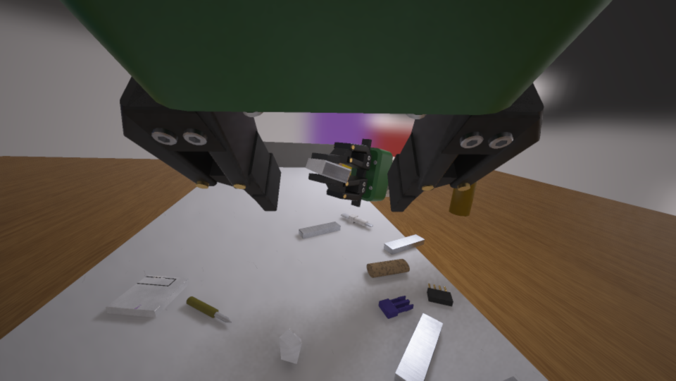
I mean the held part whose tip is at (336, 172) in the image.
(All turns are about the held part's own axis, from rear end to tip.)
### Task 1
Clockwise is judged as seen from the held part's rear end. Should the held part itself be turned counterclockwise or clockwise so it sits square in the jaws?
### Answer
clockwise
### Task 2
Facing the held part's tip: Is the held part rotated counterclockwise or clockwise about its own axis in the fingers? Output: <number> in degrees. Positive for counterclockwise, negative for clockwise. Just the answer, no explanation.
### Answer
-10
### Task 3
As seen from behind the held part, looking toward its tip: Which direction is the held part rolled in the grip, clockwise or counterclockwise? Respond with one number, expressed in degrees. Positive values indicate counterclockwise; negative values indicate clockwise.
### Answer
10
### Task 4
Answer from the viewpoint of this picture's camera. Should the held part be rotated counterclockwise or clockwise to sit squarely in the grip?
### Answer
counterclockwise
